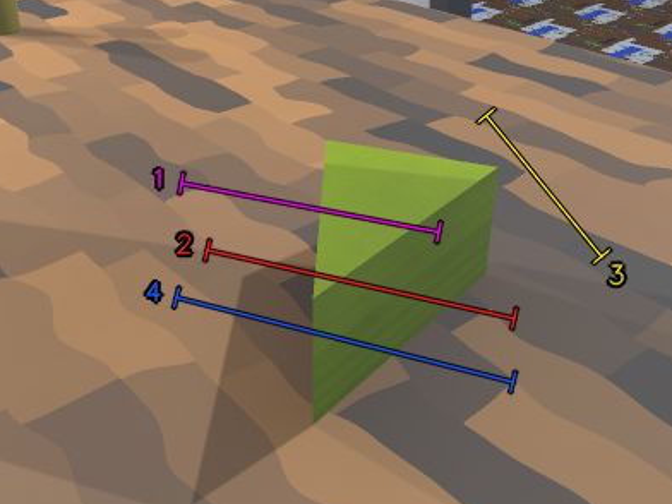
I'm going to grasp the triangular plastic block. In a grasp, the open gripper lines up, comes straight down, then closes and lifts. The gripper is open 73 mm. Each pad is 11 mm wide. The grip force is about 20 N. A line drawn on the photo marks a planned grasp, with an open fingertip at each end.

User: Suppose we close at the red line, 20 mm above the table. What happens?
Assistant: It's held firmly, and lifts cleanly.
